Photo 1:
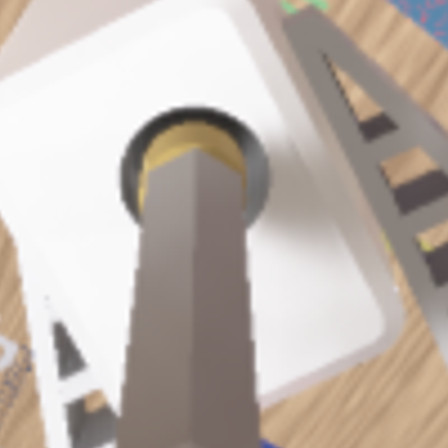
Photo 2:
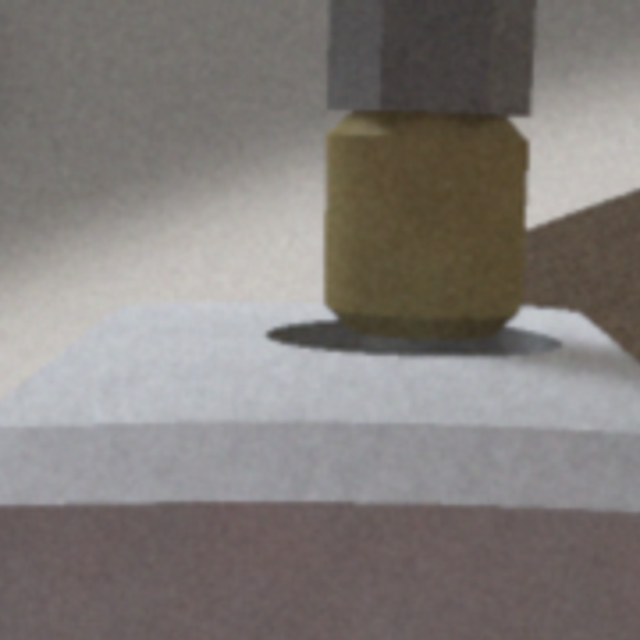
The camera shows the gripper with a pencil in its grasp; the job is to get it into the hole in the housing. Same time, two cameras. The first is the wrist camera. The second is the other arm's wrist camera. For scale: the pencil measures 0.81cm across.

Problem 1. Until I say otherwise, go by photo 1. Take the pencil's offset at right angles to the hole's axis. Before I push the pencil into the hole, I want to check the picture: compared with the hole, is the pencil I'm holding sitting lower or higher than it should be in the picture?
higher
